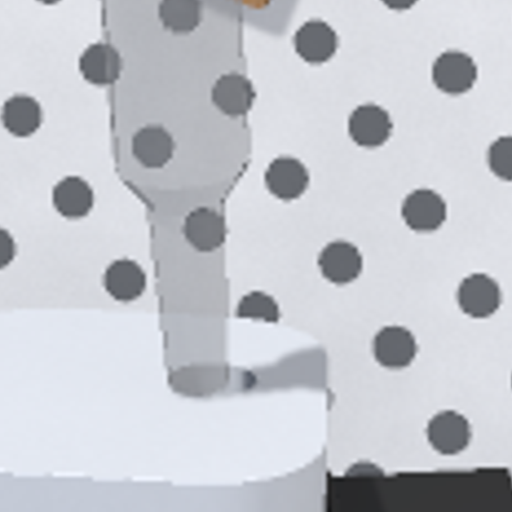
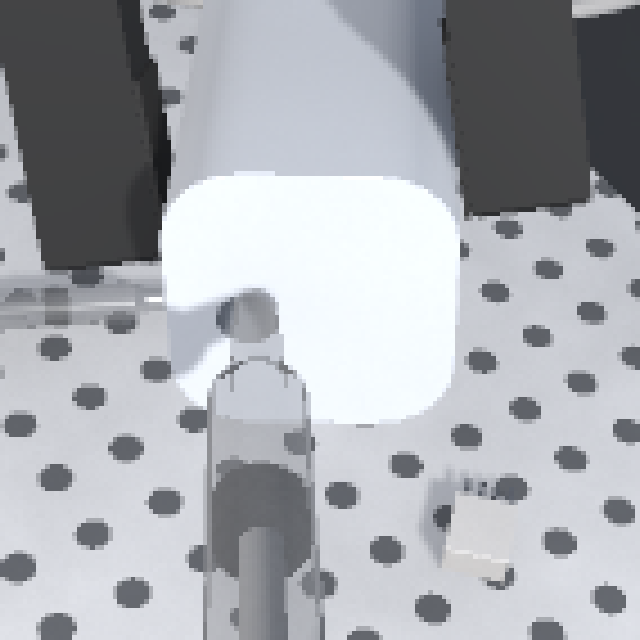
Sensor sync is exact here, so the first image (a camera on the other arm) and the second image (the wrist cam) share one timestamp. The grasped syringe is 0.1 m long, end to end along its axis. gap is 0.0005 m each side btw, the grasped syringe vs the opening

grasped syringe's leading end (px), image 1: (198, 381)
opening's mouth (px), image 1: (213, 378)
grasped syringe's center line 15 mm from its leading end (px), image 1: (185, 198)
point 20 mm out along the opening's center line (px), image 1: (221, 126)
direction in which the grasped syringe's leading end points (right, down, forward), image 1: [0.06, 0.96, 0.26]
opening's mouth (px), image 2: (247, 319)
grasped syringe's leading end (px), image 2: (255, 307)
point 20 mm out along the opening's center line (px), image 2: (233, 447)
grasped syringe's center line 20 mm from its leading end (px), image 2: (258, 413)
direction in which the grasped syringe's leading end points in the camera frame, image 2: [-0.09, -0.49, 0.87]
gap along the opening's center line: 1 mm
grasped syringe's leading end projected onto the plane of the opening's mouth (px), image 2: (256, 304)
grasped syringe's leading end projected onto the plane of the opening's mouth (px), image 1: (198, 388)

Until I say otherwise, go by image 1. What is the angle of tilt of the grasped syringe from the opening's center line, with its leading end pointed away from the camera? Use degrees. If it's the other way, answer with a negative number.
8

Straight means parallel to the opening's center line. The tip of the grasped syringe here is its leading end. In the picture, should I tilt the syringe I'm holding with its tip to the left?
Yes

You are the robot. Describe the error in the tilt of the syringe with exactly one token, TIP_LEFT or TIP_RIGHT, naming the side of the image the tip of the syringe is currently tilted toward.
TIP_RIGHT

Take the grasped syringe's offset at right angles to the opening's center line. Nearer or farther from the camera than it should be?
nearer

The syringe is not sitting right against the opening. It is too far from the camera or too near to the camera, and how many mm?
Too near to the camera, by 2 mm.
